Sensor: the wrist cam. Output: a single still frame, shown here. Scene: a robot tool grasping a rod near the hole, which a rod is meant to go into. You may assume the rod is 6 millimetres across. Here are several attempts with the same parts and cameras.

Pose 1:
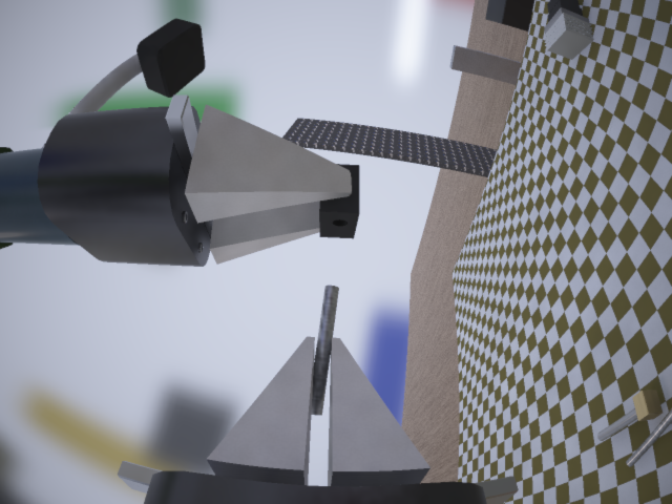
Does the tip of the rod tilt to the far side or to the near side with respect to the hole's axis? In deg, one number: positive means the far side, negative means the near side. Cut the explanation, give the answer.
1

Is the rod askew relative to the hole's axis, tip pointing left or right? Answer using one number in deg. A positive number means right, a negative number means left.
5

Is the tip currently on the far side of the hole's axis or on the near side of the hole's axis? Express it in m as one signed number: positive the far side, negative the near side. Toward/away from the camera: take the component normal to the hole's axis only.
-0.0006

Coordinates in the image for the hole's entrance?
(339,223)

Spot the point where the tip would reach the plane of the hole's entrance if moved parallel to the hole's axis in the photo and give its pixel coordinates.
(334,222)

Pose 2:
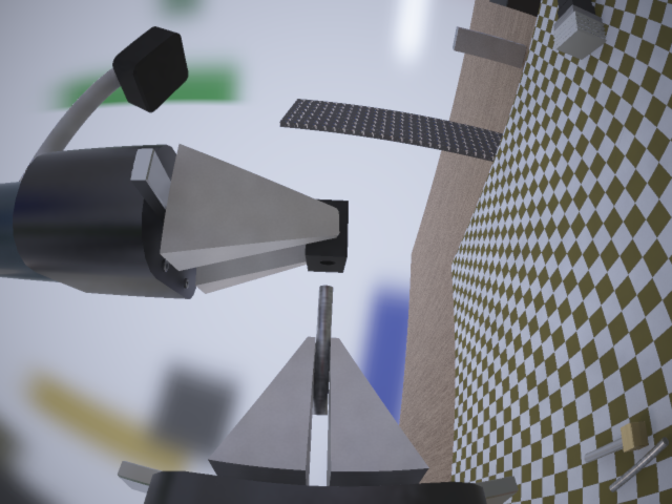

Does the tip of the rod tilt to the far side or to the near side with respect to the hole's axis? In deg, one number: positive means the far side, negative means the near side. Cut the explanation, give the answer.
8

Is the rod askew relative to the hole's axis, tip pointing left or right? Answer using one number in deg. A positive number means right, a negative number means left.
1

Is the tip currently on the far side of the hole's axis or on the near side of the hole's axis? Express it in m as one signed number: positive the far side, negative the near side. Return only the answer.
-0.0002

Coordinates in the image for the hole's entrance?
(327,262)

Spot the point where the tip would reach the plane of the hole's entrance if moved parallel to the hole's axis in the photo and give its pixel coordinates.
(327,262)

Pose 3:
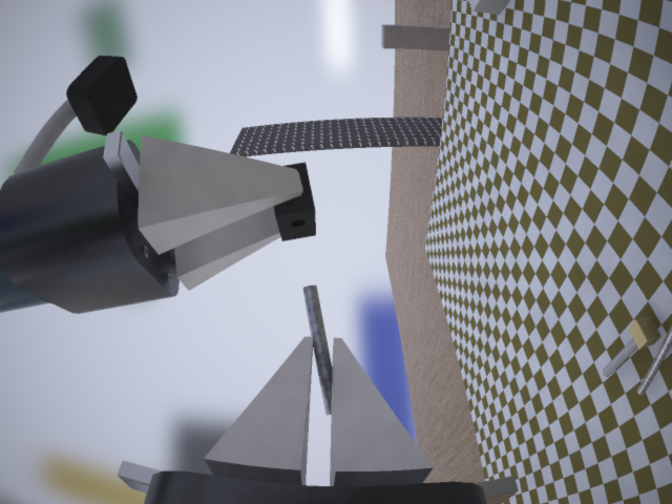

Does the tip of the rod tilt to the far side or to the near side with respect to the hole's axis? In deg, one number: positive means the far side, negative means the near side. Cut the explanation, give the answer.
0

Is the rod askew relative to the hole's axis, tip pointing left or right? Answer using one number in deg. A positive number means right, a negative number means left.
1

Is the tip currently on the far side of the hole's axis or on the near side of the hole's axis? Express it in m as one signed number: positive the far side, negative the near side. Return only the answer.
-0.0002

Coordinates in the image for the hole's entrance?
(298,223)

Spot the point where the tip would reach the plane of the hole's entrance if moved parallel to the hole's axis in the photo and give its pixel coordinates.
(297,223)

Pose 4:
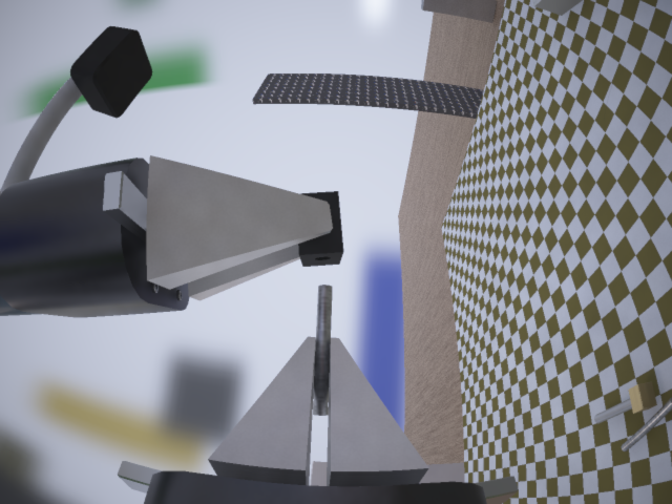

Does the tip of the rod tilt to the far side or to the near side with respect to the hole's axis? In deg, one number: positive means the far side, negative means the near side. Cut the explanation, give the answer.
9

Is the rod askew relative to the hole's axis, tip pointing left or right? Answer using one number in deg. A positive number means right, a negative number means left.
7

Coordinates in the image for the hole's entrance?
(323,258)

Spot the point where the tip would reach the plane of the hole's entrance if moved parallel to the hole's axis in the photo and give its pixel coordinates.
(323,260)

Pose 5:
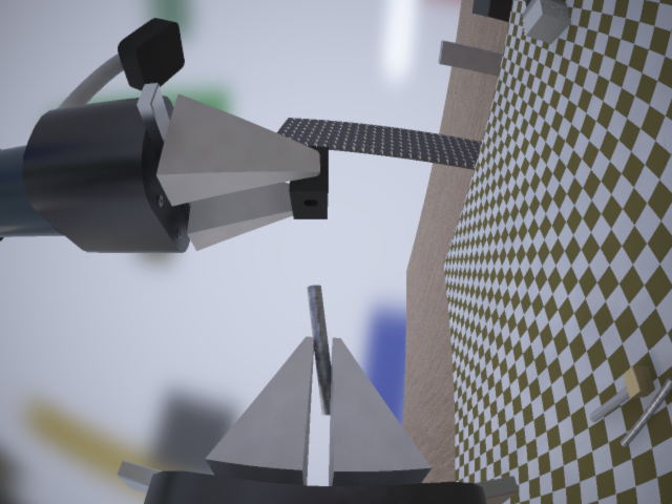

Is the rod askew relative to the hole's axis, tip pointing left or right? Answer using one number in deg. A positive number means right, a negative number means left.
-7

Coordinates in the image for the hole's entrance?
(310,203)

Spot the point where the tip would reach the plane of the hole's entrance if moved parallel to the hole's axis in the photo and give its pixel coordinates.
(315,203)

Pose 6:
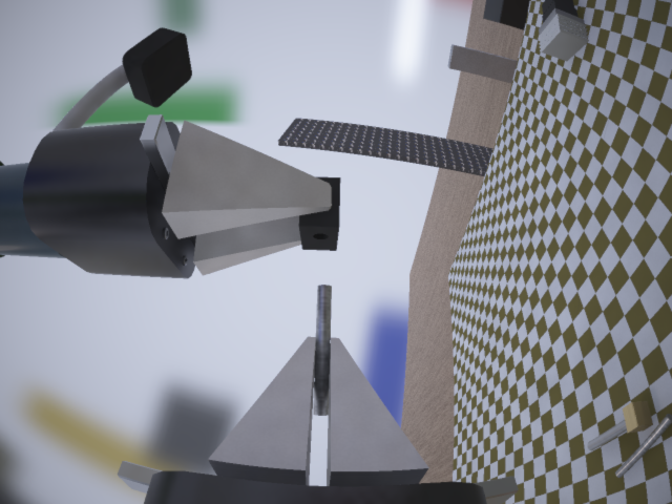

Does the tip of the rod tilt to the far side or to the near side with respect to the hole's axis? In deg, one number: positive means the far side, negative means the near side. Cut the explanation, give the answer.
0

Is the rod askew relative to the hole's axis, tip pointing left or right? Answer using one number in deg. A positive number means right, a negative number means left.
0

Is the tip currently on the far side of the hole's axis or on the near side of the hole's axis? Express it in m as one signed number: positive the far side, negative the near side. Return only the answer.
-0.0032

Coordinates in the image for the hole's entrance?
(320,236)

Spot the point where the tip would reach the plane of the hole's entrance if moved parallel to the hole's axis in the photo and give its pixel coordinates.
(326,234)
